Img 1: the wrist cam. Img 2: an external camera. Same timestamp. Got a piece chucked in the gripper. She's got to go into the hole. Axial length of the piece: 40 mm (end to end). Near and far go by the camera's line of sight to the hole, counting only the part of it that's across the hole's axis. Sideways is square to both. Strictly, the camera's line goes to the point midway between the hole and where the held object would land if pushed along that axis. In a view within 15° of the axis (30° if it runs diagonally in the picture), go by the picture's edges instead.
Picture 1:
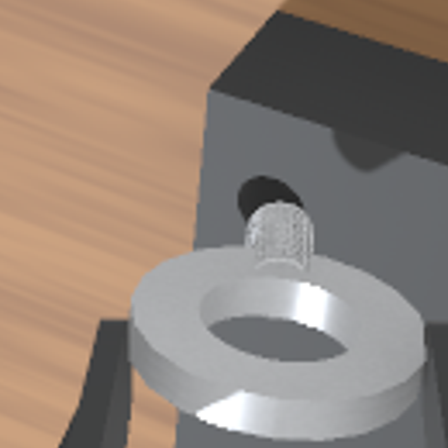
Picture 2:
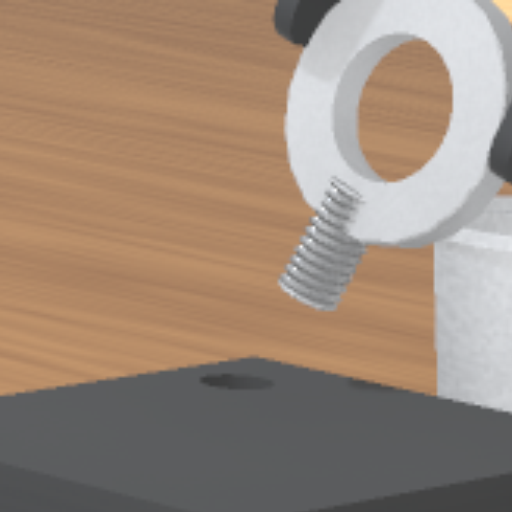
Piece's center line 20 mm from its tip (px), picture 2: [385, 145]
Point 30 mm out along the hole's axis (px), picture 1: [166, 349]

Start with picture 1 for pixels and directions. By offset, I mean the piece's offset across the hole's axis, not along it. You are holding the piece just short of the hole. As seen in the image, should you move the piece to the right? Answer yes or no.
No

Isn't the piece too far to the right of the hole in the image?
Yes

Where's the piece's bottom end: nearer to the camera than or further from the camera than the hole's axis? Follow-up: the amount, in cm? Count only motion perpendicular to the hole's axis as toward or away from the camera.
0.7 cm nearer

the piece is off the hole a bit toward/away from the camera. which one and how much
toward, 7 mm
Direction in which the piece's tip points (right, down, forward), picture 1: [0.01, -0.49, 0.87]
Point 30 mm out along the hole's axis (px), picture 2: [256, 128]
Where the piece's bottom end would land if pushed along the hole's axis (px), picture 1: [313, 184]
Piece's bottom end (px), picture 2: [306, 296]
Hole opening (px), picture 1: [270, 207]

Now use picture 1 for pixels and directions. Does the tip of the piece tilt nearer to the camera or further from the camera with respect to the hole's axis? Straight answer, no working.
Further

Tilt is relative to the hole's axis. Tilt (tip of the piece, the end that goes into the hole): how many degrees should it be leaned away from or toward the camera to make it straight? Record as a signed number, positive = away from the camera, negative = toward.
-18°
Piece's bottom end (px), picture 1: [279, 230]

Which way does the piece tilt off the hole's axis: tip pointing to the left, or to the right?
Left

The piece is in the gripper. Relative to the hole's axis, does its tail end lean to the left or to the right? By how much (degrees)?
15° right
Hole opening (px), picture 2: [237, 381]
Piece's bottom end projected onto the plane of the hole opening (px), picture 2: [299, 384]
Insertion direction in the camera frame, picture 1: [0.38, -0.57, 0.73]

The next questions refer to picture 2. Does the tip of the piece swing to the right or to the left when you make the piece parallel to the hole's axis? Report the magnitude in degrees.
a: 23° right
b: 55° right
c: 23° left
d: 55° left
a

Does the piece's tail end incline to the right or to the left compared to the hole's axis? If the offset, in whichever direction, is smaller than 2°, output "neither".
Right
